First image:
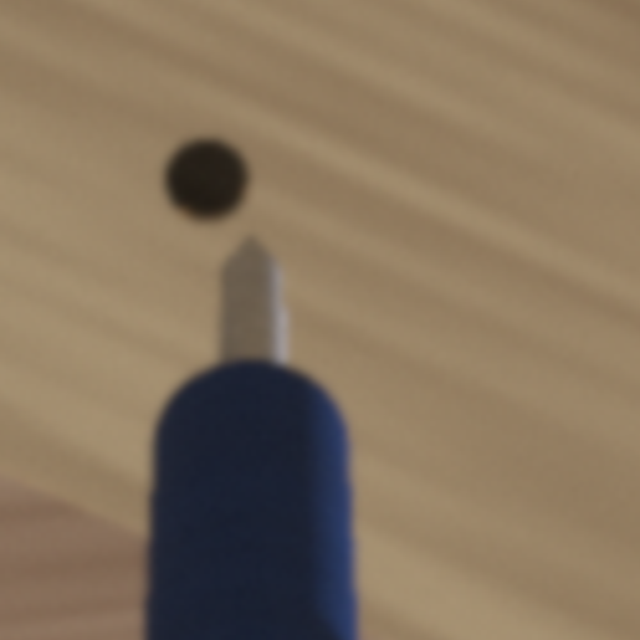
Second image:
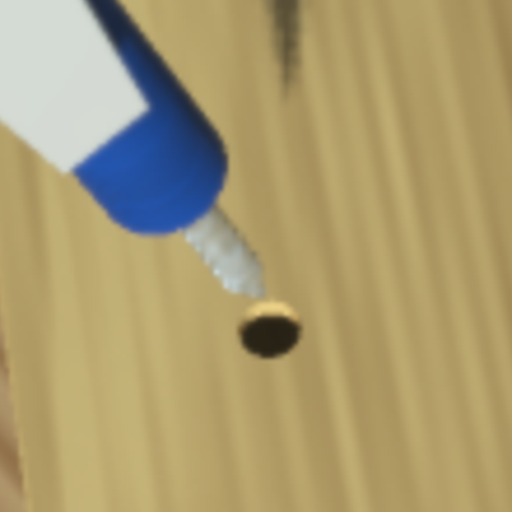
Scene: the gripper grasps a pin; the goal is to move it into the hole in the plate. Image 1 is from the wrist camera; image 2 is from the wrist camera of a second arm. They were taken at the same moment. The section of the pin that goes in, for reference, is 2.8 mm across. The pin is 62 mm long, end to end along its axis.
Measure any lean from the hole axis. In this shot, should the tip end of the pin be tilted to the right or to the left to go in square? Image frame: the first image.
It should be tilted to the left.
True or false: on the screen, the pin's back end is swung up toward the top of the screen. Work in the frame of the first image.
False
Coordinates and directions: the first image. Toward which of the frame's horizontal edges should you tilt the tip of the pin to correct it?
Toward the bottom edge
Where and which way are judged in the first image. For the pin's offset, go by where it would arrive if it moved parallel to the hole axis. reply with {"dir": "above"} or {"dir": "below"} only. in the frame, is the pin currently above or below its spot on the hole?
{"dir": "below"}
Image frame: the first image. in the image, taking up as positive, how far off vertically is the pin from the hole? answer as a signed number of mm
-1.1 mm
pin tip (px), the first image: x=250, y=238
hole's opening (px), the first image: x=206, y=180
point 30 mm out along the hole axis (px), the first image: x=230, y=316
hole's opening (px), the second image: x=269, y=329
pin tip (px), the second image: x=261, y=295
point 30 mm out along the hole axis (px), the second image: x=233, y=97
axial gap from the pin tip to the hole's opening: 8.7 mm
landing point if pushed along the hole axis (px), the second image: x=271, y=357
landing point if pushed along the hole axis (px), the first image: x=242, y=202
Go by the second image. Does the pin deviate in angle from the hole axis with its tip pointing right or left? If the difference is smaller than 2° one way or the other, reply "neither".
right
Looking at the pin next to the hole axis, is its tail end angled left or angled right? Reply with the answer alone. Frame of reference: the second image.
left
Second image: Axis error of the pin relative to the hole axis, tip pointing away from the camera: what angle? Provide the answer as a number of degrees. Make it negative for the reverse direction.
4
